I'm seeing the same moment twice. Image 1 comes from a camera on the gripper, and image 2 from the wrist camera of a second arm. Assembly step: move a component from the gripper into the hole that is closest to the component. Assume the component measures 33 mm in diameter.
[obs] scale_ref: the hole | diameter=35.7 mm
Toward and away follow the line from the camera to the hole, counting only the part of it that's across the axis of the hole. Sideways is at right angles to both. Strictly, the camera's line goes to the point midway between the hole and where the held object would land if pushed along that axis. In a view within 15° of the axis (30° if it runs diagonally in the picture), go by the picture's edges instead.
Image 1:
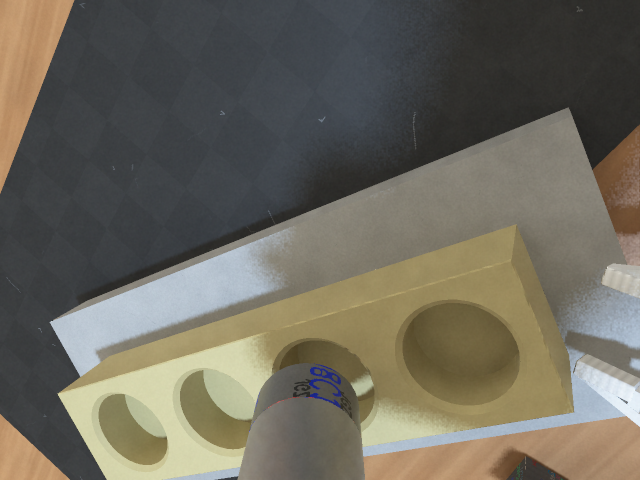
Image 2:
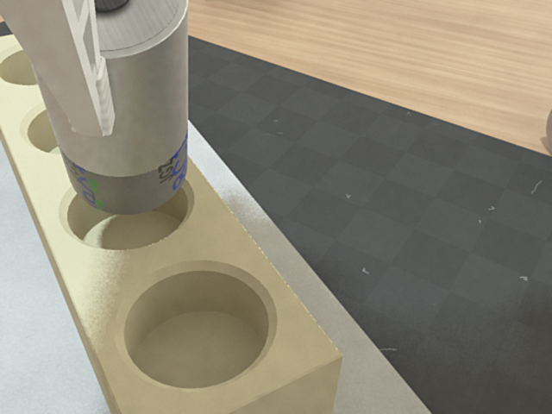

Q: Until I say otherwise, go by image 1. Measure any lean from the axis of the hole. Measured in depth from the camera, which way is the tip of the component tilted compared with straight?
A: Away from the camera
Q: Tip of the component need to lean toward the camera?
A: Yes
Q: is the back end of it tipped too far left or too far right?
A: right
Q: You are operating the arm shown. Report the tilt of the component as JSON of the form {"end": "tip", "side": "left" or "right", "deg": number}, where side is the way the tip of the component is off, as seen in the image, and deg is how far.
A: {"end": "tip", "side": "left", "deg": 15}
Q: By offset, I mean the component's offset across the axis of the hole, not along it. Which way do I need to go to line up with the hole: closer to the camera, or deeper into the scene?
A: Deeper into the scene.
